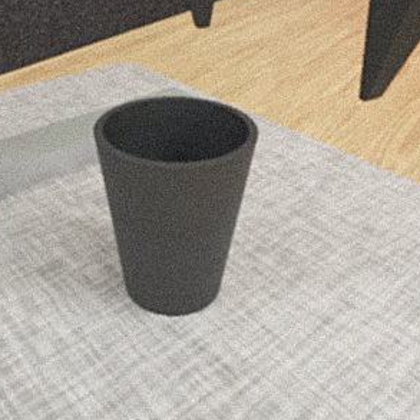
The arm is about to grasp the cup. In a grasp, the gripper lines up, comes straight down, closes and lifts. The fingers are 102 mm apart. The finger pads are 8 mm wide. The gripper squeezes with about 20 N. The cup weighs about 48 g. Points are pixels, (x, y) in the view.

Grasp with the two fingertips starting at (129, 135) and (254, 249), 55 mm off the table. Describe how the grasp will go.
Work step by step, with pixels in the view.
Way in: clear.
The fingers overlap it by 27 mm from their tips.
Width at the pads: 64 mm
Once gripped, the pads press on it head-on.
Weight: about 48 g
Center of mass: (174, 214), 5 mm horizontally from the middle of where it's gripped
The pads can hold that.
Answer: It's held firmly, and lifts cleanly.
